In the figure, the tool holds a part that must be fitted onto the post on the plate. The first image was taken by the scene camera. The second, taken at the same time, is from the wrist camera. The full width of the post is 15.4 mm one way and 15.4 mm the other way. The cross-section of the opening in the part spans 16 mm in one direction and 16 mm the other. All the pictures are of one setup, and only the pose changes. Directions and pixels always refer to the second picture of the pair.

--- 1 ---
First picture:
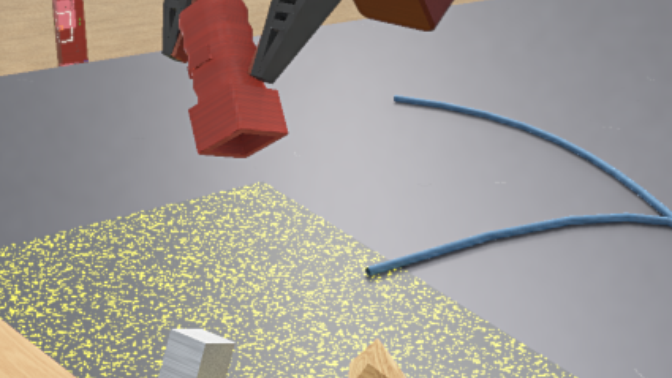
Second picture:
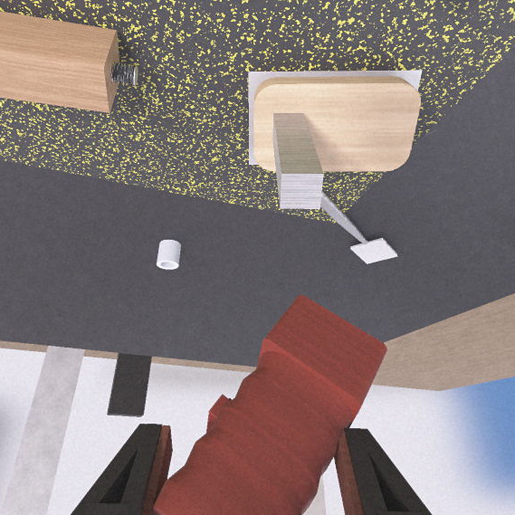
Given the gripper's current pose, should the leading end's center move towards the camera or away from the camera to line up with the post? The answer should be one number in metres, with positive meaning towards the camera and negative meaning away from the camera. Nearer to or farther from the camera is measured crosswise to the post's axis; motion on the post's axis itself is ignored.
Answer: 0.005
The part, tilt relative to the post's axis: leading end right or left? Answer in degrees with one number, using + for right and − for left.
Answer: 33
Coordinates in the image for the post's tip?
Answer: [301, 191]
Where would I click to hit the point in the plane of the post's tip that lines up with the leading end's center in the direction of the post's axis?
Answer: [302, 203]
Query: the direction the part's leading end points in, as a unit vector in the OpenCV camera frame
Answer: [0.58, -0.42, 0.70]
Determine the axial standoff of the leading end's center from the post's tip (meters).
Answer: 0.065

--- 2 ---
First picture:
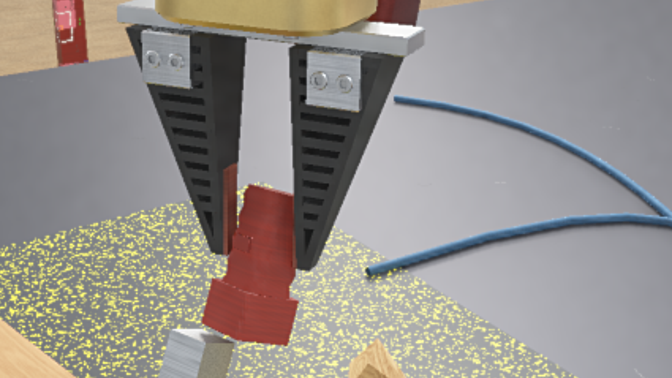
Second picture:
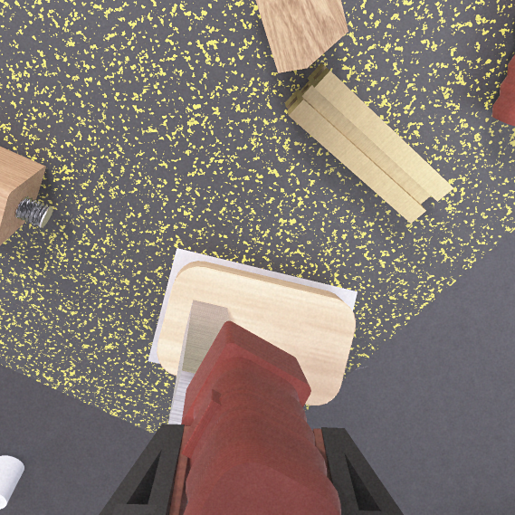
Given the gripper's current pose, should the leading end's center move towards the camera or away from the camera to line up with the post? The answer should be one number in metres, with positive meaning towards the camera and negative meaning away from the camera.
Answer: -0.008
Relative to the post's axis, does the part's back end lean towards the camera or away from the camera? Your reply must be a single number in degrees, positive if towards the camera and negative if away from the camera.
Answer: 1
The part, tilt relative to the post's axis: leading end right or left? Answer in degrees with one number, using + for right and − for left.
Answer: 1
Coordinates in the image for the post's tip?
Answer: [202, 404]
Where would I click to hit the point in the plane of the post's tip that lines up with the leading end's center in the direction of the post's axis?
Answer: [241, 370]
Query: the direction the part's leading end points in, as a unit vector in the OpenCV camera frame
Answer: [-0.06, 0.01, 1.00]
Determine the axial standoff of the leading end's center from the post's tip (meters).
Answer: 0.003

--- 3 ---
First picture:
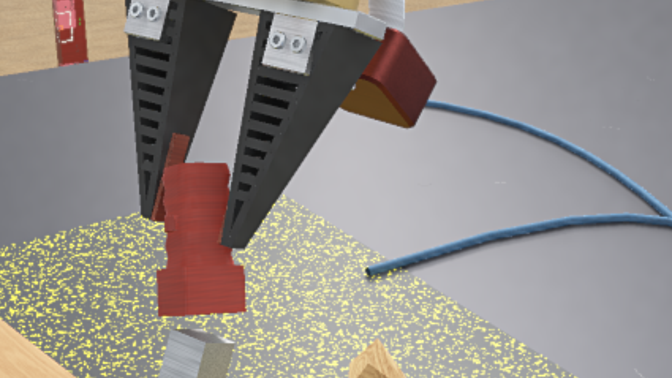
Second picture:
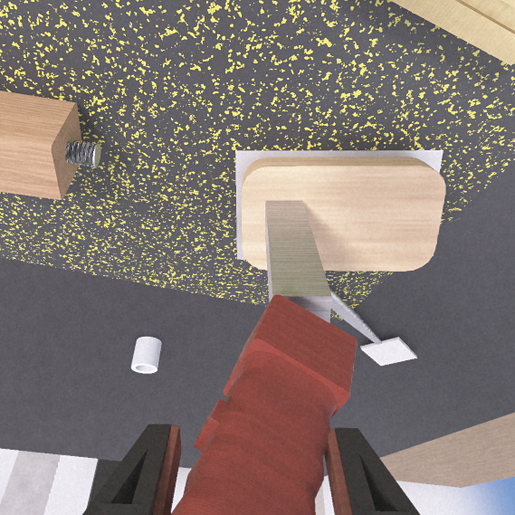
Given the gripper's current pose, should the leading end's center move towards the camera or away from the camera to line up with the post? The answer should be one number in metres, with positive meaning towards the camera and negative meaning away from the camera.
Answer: 0.001
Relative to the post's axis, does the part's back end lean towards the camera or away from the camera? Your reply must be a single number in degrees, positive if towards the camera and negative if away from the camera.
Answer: 0
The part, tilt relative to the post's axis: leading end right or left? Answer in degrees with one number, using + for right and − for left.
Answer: 19
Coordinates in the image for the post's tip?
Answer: [301, 320]
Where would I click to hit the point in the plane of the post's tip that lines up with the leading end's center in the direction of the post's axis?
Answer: [295, 325]
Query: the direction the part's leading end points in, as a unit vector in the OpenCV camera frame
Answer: [0.35, -0.38, 0.85]
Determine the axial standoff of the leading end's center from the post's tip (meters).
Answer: 0.007
